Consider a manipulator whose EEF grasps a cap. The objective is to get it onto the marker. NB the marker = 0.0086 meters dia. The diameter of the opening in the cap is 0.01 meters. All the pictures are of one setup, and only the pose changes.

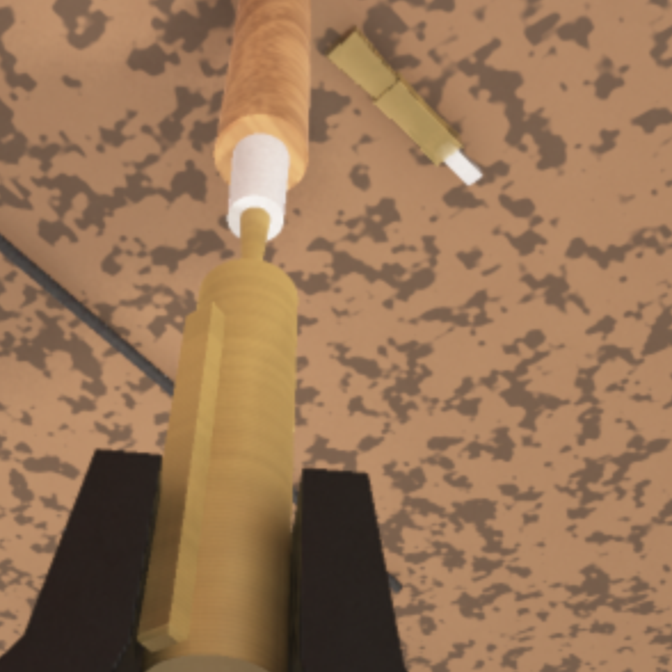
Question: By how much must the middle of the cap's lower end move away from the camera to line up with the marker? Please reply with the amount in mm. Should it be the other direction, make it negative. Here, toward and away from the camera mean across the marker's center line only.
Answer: 0.0
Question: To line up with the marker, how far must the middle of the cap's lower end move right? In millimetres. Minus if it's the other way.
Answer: 0.0
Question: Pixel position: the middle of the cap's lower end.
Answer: (248, 297)
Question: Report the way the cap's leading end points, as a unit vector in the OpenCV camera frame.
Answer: [0.05, -0.63, 0.78]

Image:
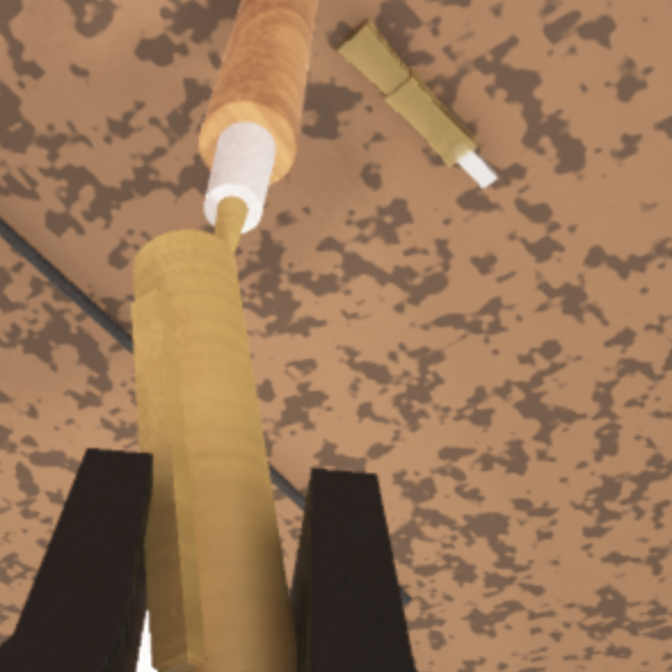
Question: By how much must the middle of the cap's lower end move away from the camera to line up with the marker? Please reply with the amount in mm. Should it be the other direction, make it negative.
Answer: 0.1
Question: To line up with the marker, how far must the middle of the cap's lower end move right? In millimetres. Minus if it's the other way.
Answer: 4.2
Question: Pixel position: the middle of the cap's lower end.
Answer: (184, 266)
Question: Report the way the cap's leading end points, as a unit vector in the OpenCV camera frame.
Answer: [-0.13, -0.72, 0.68]

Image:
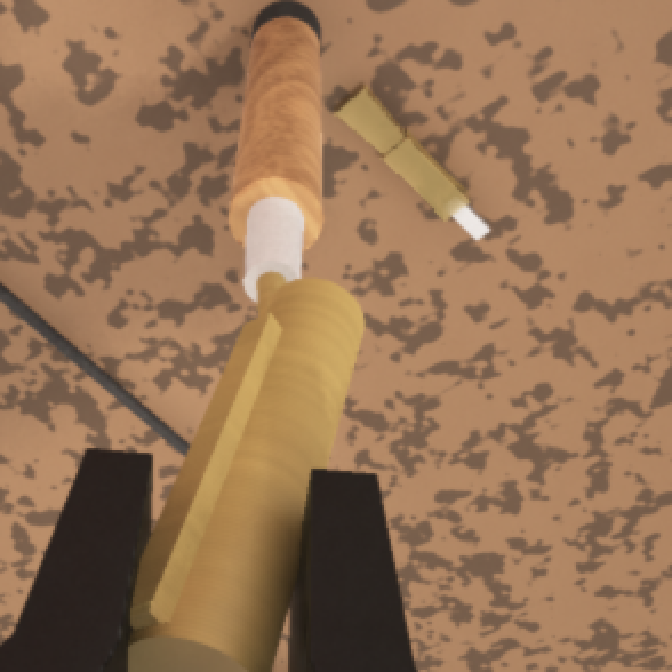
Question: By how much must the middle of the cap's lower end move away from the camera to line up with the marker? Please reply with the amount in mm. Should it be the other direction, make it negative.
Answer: 3.6
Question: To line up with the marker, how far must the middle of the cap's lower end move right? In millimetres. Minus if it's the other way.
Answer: -5.9
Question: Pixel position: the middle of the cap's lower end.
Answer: (315, 318)
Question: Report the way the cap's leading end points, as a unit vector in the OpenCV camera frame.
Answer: [0.24, -0.56, 0.79]

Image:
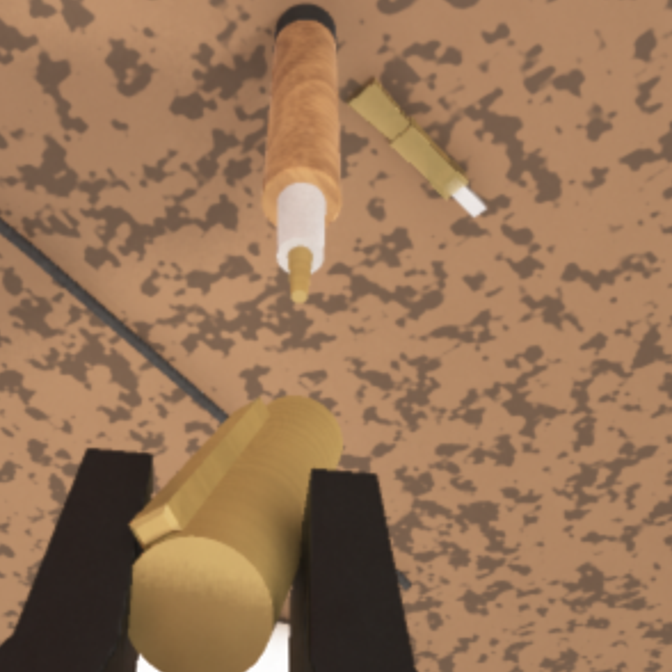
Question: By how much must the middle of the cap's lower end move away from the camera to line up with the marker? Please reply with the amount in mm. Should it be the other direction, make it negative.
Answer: 0.2
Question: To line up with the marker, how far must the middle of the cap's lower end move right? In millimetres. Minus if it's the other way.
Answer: 0.0
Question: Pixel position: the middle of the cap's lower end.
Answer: (296, 440)
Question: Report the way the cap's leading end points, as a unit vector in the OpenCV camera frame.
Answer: [0.18, -0.13, 0.97]

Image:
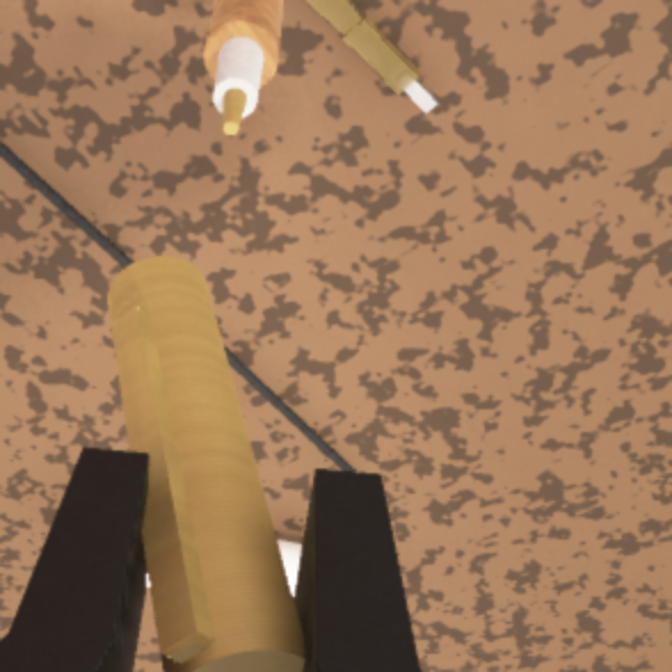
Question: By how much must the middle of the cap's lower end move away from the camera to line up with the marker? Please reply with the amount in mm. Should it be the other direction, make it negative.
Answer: 4.4
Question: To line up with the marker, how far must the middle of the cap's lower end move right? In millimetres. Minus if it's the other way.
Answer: 6.2
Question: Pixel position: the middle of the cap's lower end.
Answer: (157, 295)
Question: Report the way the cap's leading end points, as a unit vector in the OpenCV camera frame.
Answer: [-0.21, -0.63, 0.75]

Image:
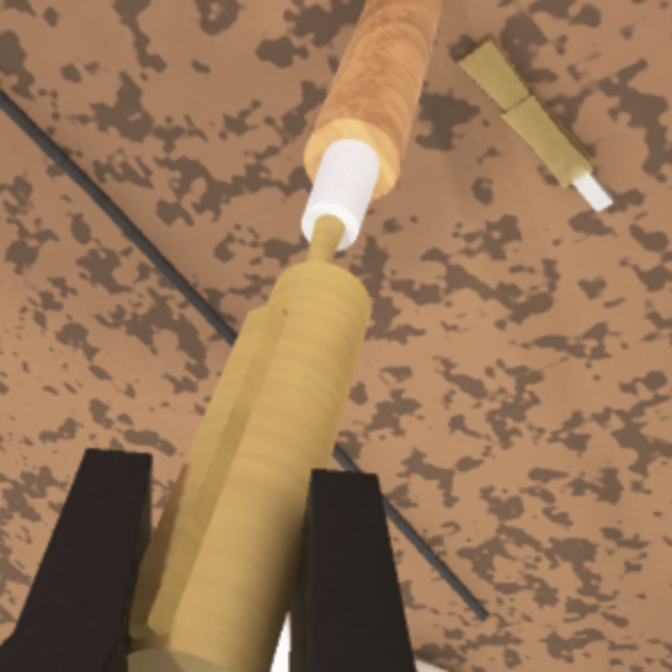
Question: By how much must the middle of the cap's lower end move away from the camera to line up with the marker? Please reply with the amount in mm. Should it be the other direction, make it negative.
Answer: -0.1
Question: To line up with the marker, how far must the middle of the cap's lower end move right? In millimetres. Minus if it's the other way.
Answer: -2.0
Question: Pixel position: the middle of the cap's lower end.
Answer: (322, 300)
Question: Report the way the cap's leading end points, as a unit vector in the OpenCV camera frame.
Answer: [0.26, -0.62, 0.74]

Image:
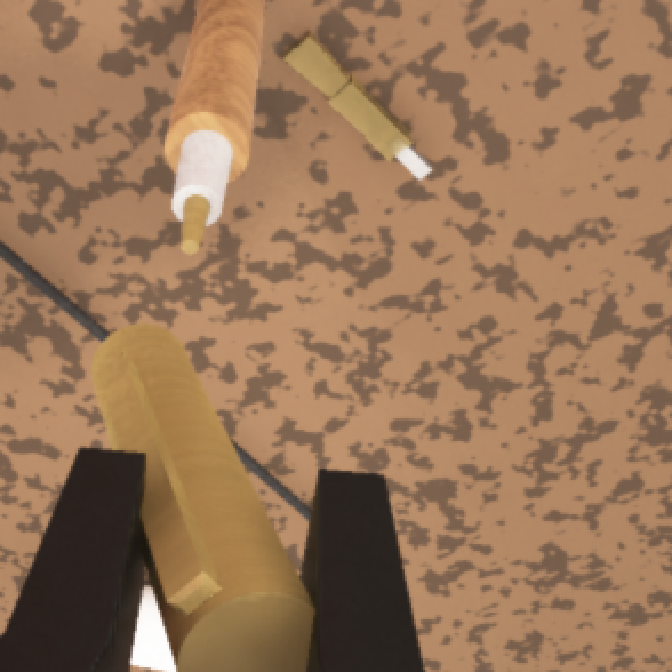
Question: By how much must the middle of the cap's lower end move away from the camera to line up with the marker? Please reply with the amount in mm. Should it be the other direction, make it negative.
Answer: -2.5
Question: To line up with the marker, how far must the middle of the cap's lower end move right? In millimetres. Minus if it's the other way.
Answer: 3.7
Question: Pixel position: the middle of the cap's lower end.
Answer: (139, 367)
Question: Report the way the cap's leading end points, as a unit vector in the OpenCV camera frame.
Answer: [-0.28, -0.38, 0.88]
